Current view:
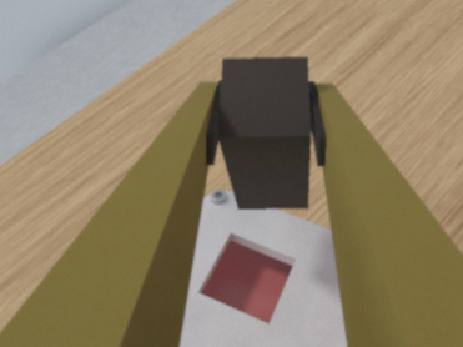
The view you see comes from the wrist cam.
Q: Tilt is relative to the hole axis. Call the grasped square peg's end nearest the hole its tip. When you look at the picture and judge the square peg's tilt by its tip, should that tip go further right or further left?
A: The tip should go further left.
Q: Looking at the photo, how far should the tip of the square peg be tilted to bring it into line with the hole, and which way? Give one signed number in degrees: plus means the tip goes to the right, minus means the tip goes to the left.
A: -5°
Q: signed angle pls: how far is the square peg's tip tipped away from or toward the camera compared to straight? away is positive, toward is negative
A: +21°
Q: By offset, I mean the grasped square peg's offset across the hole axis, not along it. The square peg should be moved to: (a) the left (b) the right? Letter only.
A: a
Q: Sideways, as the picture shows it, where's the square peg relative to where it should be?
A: Too far right
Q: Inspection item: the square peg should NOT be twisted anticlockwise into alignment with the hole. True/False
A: True
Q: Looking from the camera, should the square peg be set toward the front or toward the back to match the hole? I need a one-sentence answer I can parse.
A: It should be set toward the front.
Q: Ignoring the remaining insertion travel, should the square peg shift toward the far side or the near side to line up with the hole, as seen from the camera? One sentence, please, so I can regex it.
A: It should shift toward the near side.
